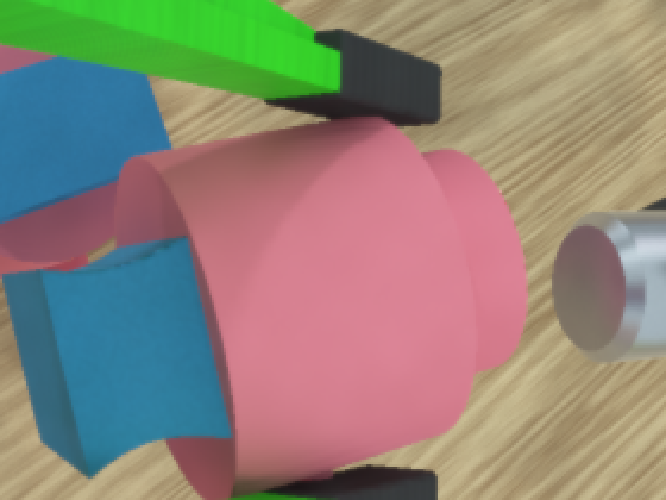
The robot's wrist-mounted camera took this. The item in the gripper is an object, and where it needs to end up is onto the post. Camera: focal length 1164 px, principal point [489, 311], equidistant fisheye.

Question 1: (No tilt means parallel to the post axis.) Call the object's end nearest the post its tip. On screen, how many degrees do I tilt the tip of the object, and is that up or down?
10°, down
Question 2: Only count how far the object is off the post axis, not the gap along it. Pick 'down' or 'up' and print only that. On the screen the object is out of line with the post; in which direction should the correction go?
down
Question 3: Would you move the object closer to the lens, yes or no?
Yes
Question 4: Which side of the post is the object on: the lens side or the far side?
the far side
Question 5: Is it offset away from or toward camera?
Away
